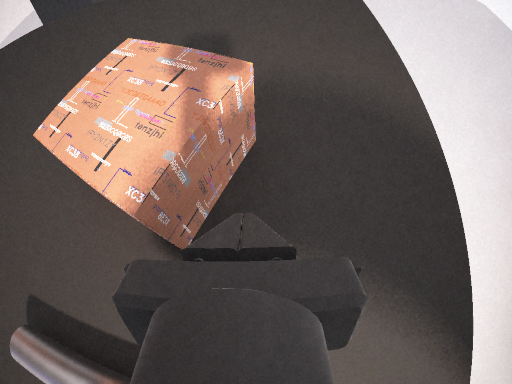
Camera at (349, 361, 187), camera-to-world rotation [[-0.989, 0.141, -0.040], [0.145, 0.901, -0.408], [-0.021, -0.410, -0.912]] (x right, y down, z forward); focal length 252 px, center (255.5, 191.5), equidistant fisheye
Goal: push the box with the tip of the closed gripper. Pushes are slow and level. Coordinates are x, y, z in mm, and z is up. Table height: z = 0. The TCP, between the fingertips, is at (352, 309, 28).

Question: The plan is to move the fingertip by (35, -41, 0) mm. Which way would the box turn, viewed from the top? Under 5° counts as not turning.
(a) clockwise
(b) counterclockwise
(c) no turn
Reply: c

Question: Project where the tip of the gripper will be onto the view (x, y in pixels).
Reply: (190, 174)

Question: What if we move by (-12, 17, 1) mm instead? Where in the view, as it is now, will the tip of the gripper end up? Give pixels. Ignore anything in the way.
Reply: (266, 242)

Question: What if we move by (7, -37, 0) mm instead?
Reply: (228, 173)

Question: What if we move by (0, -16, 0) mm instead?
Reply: (241, 198)

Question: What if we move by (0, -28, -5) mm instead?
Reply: (239, 186)

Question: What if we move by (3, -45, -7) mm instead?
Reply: (233, 167)

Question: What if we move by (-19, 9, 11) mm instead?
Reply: (275, 223)

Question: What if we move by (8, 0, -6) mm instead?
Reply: (233, 224)
